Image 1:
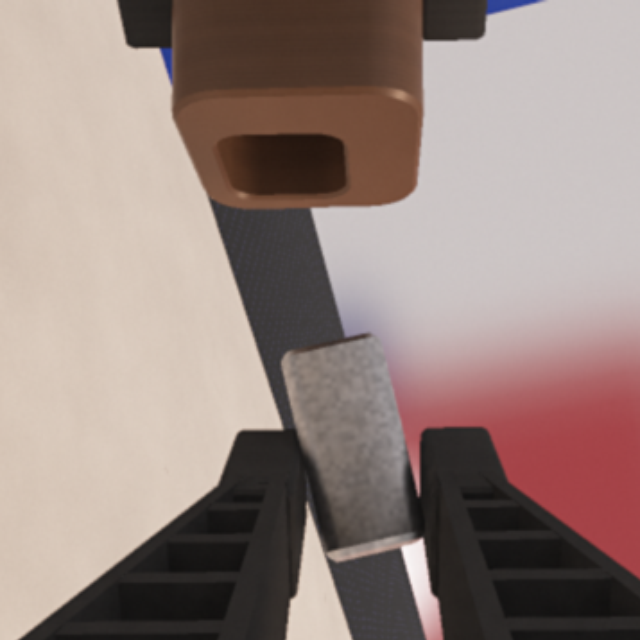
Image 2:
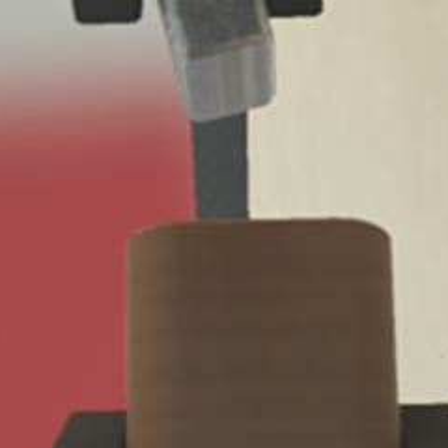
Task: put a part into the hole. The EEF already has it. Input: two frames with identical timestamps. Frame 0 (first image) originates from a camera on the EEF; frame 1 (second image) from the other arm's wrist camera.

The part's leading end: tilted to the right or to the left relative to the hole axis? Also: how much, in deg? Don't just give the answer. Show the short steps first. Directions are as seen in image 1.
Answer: Leading end at (330, 355)
20 mm back along its center line: (366, 507)
If it were straight, that would be at (332, 511)
The difference has a component of 34.8 px to the right
At about 7.96 px/mm, that's 34.8 / 7.96 = 4.4 mm
Its back end leans asin(4.4 / 20) = 13° that way, so its leading end points to the left
Answer: Left, 13 degrees
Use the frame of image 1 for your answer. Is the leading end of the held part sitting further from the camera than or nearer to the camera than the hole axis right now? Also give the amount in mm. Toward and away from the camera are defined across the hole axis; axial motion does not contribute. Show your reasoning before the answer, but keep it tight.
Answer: Image 1: leading end at (330, 355), hole at (284, 169)
Image 2: leading end at (229, 84), hole at (282, 283)
Let g be the gap along the axis, d the offset away from image 1's camera, and s the offset to the right in image 1
s ≈ 5.9 mm
In image 1 it looks 22.6 mm out along the axis: 0.92 g + 0.4 d - 0.01 s = 22.6
In image 2 it looks 25.1 mm out along the axis: 0.94 g - 0.35 d - 0.02 s = 25.1
Solving: g = 25.8 mm, d = -2.7 mm
Answer: Nearer, 2.7 mm
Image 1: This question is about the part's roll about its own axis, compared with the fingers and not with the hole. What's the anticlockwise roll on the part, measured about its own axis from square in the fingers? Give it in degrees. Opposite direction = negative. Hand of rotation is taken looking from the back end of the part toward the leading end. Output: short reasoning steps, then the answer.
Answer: Across its leading end, its midline runs from (289, 364) to (372, 345)
Square in the fingers, that would run from (289, 364) to (372, 345)
So it's rolled about 0°
Answer: 0
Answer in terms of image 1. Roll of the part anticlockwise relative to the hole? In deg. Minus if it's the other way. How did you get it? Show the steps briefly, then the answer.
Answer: Across its leading end, its midline runs from (289, 364) to (372, 345)
Matched to the hole, that would run from (289, 365) to (372, 345)
So it's rolled about 1° clockwise
Answer: -1
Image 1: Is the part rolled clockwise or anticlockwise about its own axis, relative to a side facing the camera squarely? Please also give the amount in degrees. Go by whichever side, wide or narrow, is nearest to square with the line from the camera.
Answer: Clockwise, 1 degree
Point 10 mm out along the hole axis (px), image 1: (284, 242)
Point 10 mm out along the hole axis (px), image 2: (280, 208)
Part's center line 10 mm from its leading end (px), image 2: (211, 15)
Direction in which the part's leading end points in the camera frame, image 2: [0.24, 0.96, -0.15]
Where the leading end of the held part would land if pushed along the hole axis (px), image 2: (233, 278)
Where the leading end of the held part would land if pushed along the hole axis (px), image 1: (329, 161)
